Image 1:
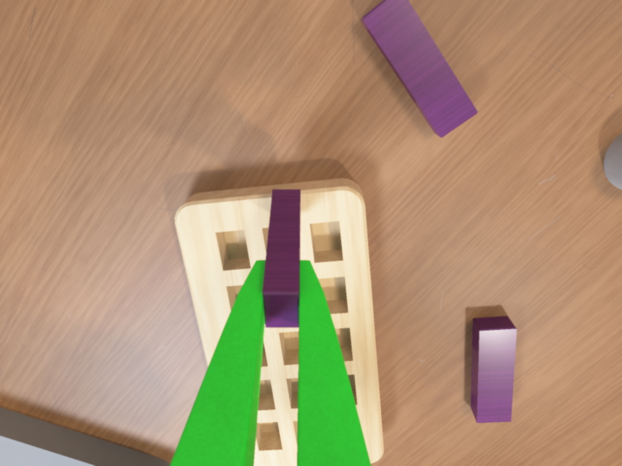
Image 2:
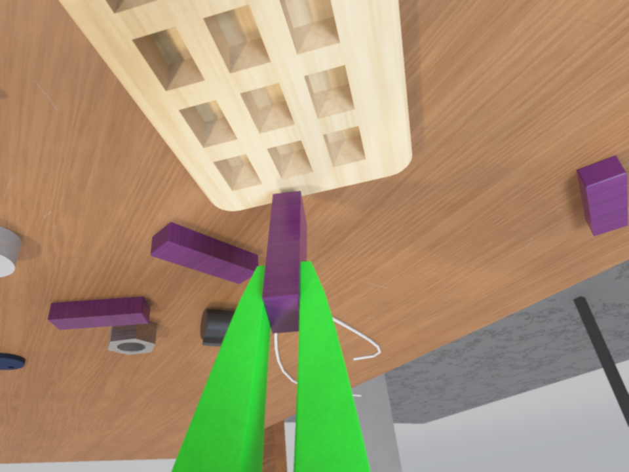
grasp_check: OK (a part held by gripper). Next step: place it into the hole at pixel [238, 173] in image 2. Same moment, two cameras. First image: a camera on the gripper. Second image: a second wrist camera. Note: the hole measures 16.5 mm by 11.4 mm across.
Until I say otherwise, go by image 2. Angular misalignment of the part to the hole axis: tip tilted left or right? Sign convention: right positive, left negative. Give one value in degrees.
6
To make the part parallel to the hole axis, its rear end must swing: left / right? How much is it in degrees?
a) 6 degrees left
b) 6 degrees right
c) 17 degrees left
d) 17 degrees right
b
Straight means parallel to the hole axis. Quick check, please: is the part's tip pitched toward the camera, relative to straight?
No
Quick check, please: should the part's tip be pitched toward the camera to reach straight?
Yes
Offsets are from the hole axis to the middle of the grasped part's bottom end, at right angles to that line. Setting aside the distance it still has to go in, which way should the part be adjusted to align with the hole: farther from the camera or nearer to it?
Nearer
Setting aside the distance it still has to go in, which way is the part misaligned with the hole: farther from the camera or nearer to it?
Farther
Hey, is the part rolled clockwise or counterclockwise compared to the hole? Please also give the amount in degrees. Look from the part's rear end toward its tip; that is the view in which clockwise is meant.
7 degrees clockwise
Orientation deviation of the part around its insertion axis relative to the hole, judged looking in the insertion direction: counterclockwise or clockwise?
clockwise
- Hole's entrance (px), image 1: [326, 242]
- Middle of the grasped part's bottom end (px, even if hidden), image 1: [287, 205]
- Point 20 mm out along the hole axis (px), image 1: [326, 264]
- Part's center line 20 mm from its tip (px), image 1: [285, 241]
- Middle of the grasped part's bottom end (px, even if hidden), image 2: [290, 208]
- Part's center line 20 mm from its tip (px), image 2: [288, 245]
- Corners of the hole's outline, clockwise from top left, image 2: [212, 162], [246, 153], [262, 184], [232, 191]
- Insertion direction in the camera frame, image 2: [-0.10, -0.84, 0.53]
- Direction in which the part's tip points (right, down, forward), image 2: [0.00, -0.63, 0.77]
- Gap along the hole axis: 5.9 mm
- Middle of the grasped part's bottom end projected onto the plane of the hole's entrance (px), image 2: [289, 195]
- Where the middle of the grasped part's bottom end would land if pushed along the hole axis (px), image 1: [288, 200]
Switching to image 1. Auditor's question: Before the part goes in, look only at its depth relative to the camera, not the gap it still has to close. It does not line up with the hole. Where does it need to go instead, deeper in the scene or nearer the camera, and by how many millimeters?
Deeper in the scene, 14.5 mm
